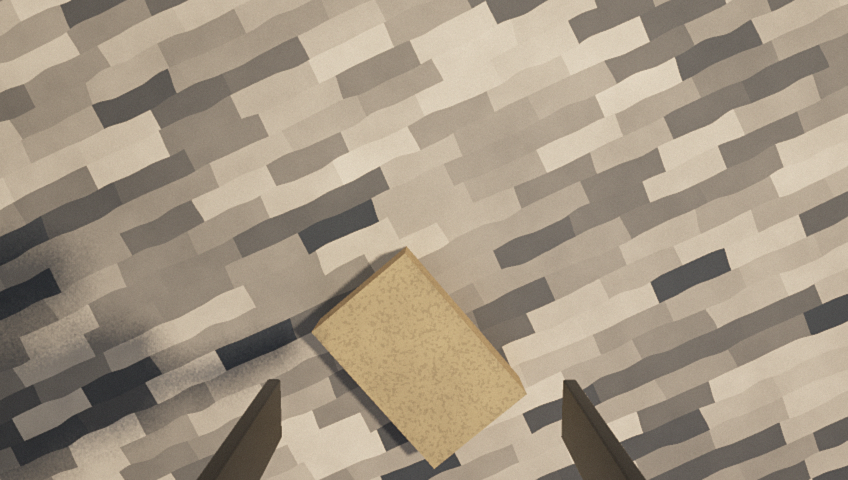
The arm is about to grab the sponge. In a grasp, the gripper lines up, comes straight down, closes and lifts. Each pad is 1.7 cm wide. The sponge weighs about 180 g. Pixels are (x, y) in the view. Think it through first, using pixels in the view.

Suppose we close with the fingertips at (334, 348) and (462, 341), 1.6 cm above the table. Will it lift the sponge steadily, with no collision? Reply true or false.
Way in: a finger hits the sponge at (468, 336).
Answer: false
